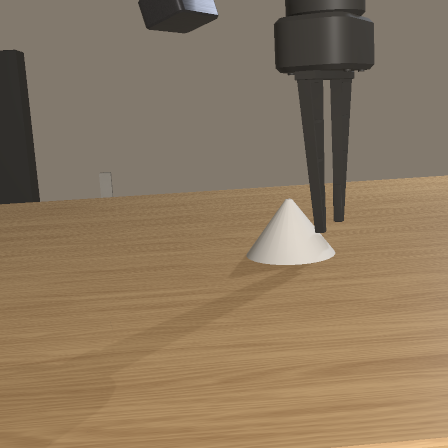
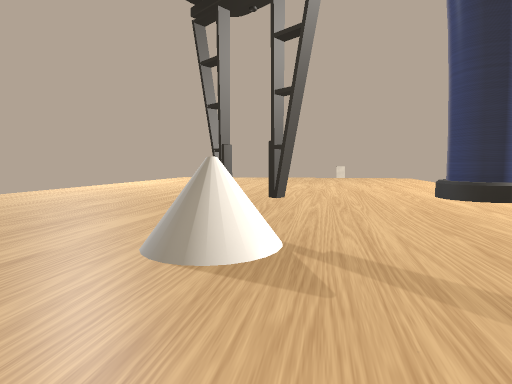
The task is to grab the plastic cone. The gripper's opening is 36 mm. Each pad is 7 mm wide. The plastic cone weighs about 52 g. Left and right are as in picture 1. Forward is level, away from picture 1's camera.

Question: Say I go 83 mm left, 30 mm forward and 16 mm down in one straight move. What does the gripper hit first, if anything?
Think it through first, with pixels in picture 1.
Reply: Path of the gripper's tip: [330, 226] to [222, 244]
Height above the table: 22 mm to 6 mm
After 15 mm, a finger hits the plastic cone at [298, 233].
Answer: The plastic cone
